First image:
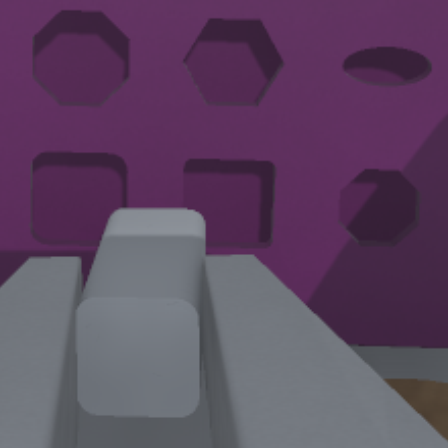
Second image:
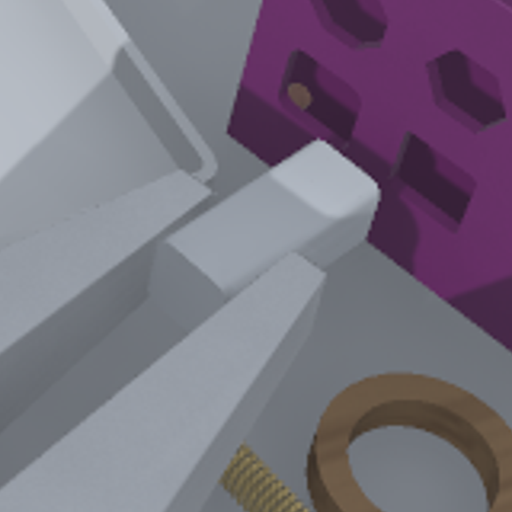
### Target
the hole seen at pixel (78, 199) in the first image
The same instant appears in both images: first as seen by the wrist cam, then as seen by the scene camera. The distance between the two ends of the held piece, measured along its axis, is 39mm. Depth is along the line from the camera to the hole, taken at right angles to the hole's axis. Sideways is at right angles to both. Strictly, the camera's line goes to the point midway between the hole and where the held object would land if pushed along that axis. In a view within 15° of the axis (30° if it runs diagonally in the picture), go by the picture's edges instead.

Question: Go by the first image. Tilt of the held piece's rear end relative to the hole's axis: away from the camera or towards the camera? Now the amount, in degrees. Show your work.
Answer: Tip at [156, 256]
30 mm back along its center line: [142, 329]
If it were straight, that would be at [156, 339]
The difference has a component of 7.6 px towards the camera
At about 7.16 px/mm, that's 7.6 / 7.16 = 1.1 mm
Its rear end leans asin(1.1 / 30) = 2° that way, so its tip points away from the camera
Answer: 2° towards

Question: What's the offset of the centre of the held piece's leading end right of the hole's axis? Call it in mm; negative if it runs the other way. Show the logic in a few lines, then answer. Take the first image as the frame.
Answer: Tip at [156, 256], hole at [78, 199]
Gap along the axis ≈ 8.9 mm
Pushed straight in, it lands at [157, 236]
Its miss has a component of 82.0 px right
Scale that way ≈ 6.08 px/mm
Offset = 82.0 / 6.08 = 13.5 mm
Answer: +13.5

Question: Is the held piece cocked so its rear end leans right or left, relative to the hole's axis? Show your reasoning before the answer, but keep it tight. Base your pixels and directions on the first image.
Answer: Tip at [156, 256]
30 mm back along its center line: [142, 329]
If it were straight, that would be at [156, 339]
The difference has a component of 14.6 px left
At about 7.59 px/mm, that's 14.6 / 7.59 = 1.9 mm
Its rear end leans asin(1.9 / 30) = 4° that way, so its tip points right
Answer: Left

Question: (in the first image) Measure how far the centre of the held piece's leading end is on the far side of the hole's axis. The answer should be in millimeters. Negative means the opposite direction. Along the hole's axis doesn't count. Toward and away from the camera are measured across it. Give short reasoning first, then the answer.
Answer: The first image: tip at [156, 256], hole at [78, 199]
The second image: tip at [339, 190], hole at [318, 99]
Let g be the gap along the axis, d the offset away from the first image's camera, and s the offset to the right in the first image
s ≈ 13.5 mm
In the first image it looks 6.1 mm out along the axis: 0.32 g + 0.94 d - 0.1 s = 6.1
In the second image it looks 7.3 mm out along the axis: 0.78 g + 0.59 d - 0.19 s = 7.3
Solving: g = 9.0 mm, d = 4.9 mm
Answer: +4.9
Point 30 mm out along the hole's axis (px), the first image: [63, 267]
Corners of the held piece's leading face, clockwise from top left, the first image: [107, 208], [205, 209], [206, 304], [108, 302]
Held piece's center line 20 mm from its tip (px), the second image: [262, 242]
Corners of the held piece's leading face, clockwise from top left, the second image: [314, 133], [383, 187], [363, 246], [297, 193]
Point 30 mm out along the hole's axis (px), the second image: [209, 184]
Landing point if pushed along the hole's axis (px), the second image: [370, 165]
